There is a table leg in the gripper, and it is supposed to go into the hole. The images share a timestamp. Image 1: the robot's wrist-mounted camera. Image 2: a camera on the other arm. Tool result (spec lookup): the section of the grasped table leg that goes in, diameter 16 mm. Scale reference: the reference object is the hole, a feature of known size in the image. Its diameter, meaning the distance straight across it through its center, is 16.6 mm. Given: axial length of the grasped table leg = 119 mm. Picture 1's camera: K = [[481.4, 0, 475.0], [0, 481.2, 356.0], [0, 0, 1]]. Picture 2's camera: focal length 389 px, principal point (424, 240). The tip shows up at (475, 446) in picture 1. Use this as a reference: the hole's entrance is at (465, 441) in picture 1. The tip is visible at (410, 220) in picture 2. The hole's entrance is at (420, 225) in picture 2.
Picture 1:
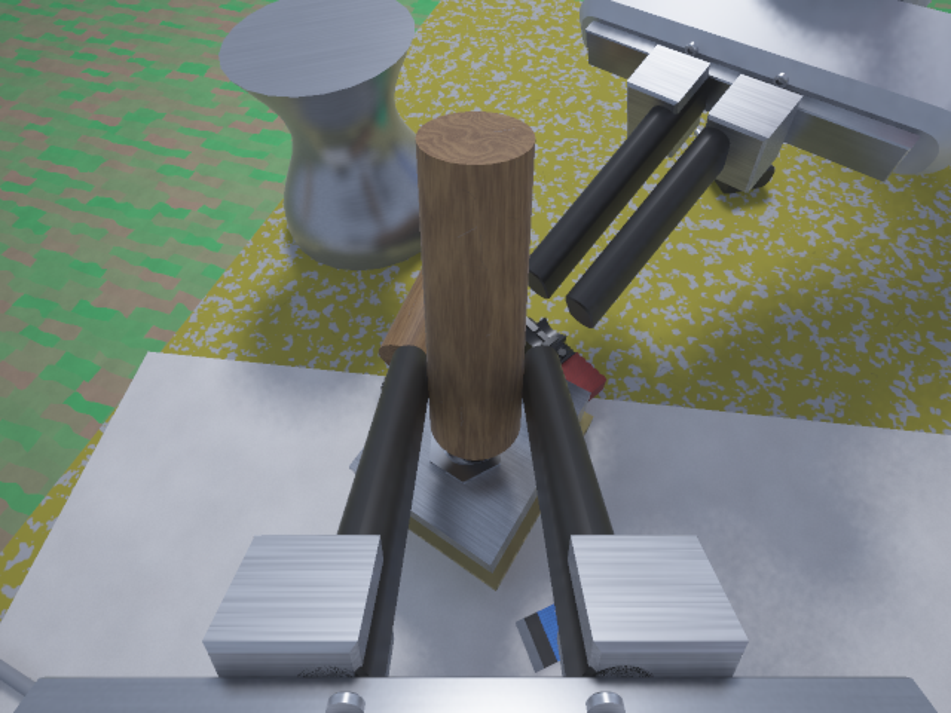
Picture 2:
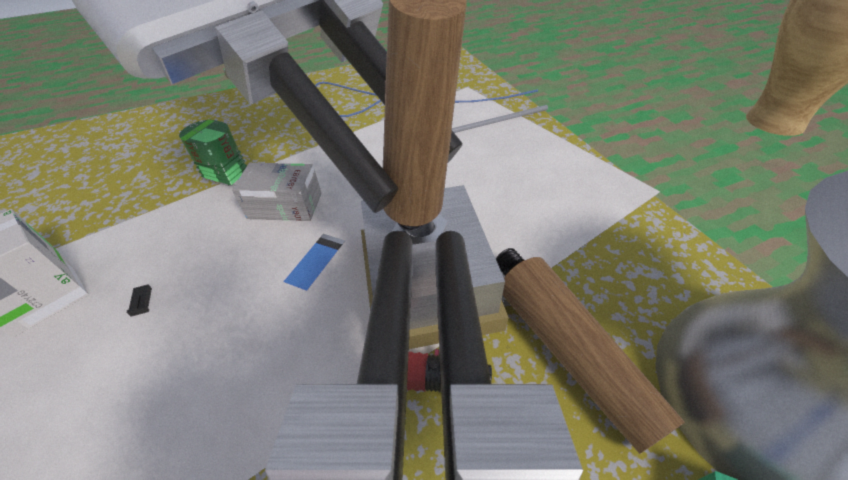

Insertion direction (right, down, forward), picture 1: [0.05, 0.49, 0.87]
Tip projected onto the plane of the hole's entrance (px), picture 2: (411, 225)
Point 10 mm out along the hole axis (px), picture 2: (419, 212)
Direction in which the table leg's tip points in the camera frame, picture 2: [-0.07, 0.53, 0.84]

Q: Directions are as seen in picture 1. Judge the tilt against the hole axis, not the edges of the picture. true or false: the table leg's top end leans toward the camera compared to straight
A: false

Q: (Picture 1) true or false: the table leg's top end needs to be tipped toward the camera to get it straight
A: true

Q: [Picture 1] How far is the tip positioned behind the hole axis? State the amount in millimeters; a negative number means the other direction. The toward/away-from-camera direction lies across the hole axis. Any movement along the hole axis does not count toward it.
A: -4.2

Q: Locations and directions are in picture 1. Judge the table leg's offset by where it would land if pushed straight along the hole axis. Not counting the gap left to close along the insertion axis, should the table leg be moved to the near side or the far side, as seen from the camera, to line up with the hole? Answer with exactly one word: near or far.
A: far
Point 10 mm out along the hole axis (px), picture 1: (464, 433)
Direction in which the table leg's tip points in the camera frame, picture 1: [0.00, 0.66, 0.75]
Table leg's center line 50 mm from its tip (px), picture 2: (415, 157)
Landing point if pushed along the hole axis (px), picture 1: (476, 450)

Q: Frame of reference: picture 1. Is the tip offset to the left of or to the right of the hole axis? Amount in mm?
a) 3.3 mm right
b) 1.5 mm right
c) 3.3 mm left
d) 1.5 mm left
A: a

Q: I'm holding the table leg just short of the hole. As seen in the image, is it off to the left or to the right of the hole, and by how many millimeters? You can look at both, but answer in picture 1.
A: To the right, 3.3 mm
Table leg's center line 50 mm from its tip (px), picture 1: (475, 361)

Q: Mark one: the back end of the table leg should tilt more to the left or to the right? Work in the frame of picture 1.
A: left

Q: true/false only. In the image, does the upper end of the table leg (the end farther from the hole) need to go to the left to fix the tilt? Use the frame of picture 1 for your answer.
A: true
